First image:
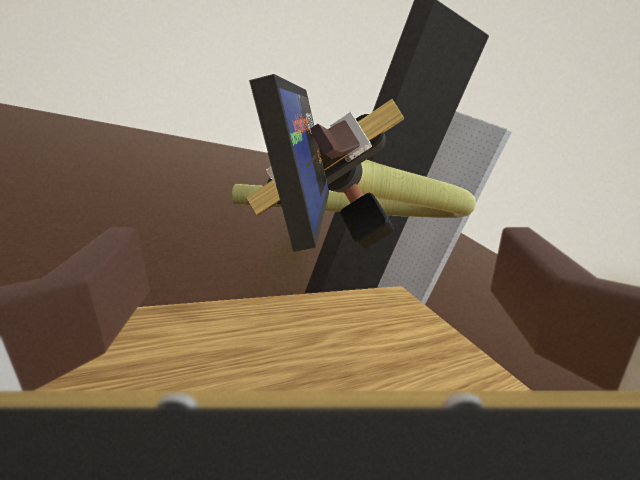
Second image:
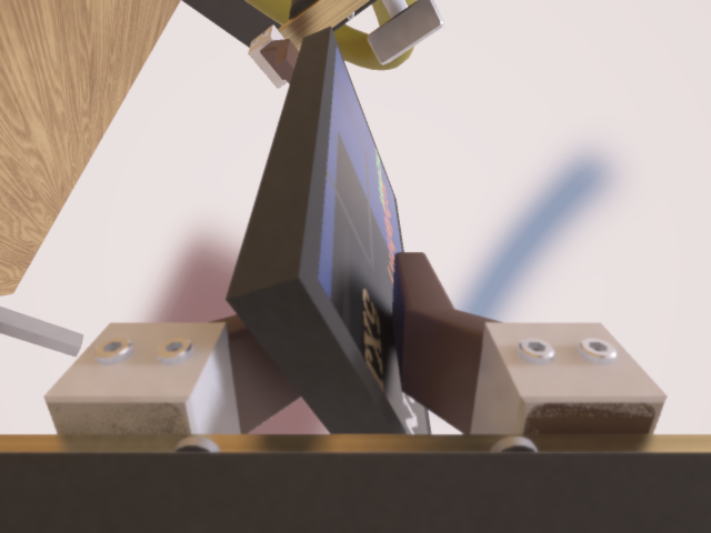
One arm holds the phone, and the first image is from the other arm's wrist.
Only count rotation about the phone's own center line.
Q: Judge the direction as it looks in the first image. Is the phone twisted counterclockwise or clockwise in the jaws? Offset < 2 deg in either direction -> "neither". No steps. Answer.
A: clockwise
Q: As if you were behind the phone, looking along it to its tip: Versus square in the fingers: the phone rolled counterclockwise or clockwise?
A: counterclockwise
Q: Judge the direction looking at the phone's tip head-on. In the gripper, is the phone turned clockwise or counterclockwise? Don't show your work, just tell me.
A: clockwise
